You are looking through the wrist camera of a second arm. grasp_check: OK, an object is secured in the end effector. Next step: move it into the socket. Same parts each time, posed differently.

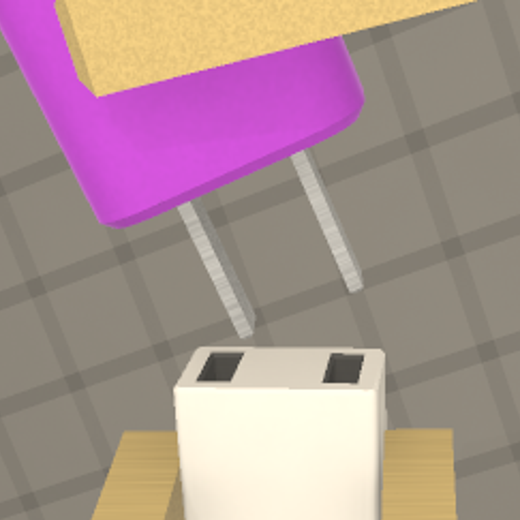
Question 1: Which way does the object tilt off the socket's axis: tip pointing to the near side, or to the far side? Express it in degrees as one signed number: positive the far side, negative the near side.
-2
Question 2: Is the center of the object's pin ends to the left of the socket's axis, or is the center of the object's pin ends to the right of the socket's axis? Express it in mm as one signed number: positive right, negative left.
2.5

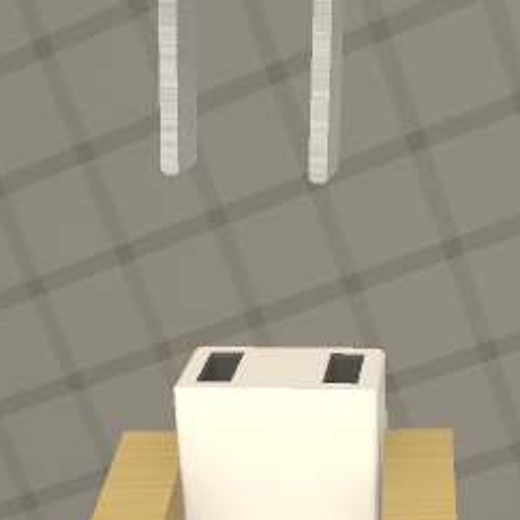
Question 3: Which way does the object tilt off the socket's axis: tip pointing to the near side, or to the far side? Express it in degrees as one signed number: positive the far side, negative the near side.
-4
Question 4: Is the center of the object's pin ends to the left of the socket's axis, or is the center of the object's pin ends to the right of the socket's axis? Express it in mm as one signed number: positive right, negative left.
-2.0

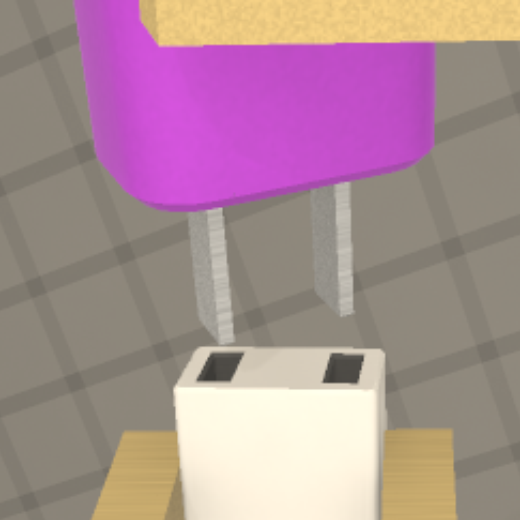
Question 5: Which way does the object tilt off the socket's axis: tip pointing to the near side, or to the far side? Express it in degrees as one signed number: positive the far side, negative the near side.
8
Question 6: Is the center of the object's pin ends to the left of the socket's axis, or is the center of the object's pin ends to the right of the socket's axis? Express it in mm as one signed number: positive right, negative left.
-0.4

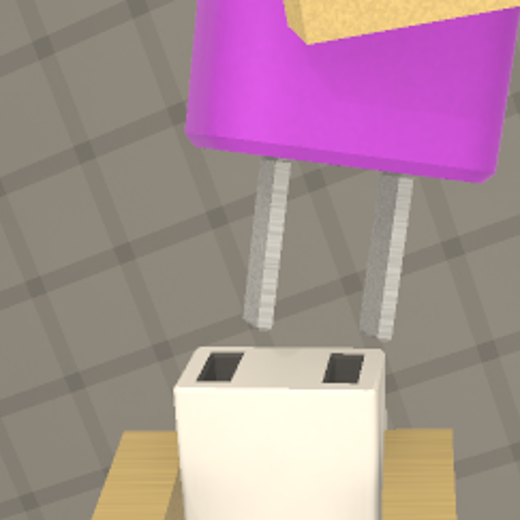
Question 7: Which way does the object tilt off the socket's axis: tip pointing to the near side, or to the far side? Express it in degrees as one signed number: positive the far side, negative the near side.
-12
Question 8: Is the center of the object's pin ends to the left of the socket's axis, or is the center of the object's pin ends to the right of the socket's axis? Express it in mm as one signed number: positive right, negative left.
3.7
